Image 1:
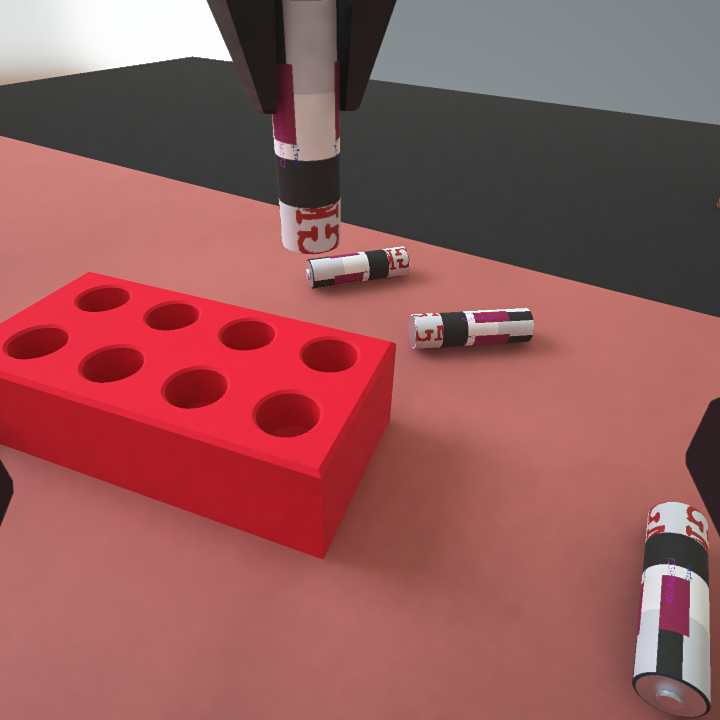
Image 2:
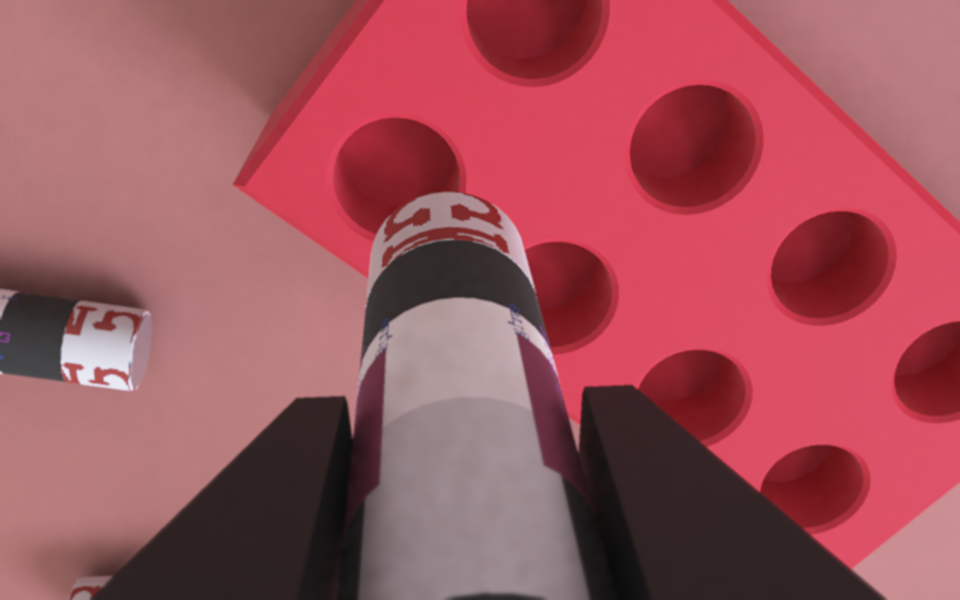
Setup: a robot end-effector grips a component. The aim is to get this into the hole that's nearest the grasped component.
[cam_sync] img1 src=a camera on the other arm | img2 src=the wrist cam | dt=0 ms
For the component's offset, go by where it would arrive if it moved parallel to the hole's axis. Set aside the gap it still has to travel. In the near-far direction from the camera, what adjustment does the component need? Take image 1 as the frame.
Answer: Move it farther from the camera.
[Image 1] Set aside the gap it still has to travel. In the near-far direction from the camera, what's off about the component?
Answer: It's too near the camera.
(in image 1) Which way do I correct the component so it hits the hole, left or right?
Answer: right
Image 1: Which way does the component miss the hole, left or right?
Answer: left
